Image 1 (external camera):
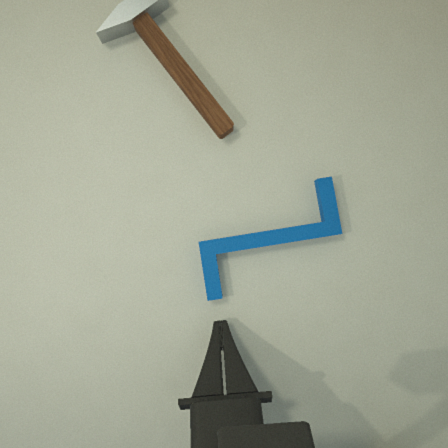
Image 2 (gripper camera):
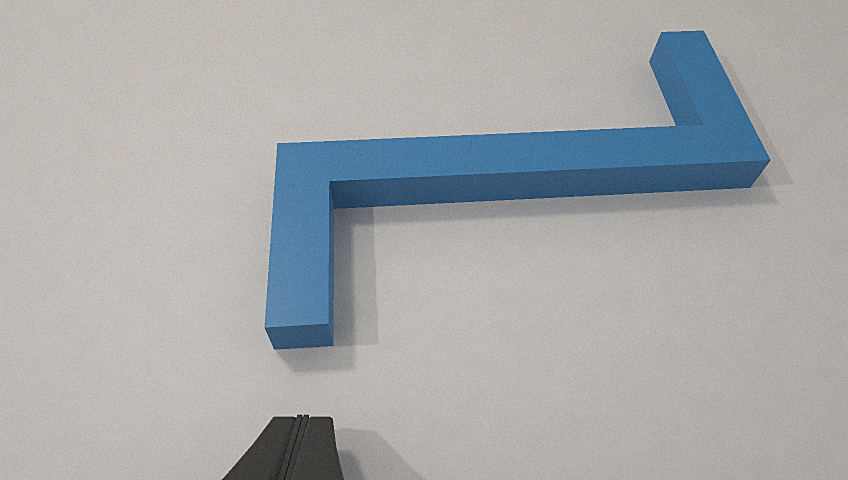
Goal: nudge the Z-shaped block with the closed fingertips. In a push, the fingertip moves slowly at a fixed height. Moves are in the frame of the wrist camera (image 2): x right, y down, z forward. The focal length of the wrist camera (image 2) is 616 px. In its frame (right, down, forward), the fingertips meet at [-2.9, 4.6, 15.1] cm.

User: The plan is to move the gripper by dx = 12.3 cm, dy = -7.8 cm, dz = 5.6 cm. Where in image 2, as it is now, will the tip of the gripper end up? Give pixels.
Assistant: [701, 145]

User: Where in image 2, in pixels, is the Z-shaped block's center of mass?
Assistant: [521, 166]

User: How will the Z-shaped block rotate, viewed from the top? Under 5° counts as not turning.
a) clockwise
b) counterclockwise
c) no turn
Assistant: b

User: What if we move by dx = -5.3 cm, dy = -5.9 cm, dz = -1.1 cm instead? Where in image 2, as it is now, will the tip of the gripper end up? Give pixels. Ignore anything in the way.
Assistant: [60, 185]

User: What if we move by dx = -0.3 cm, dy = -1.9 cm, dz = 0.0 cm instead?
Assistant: [290, 350]
